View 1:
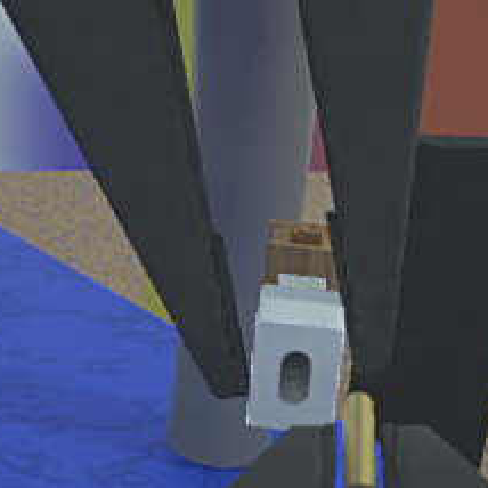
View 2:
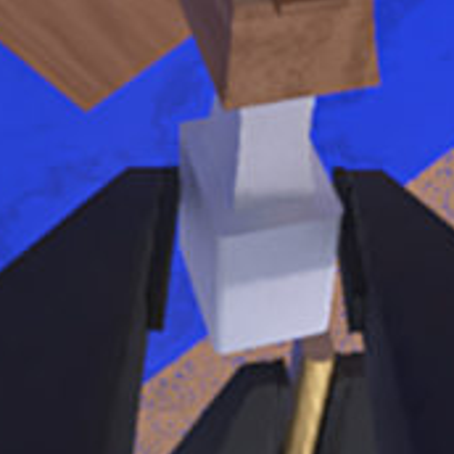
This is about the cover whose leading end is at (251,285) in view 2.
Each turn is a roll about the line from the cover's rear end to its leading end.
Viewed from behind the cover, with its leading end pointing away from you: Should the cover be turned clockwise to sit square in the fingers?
yes
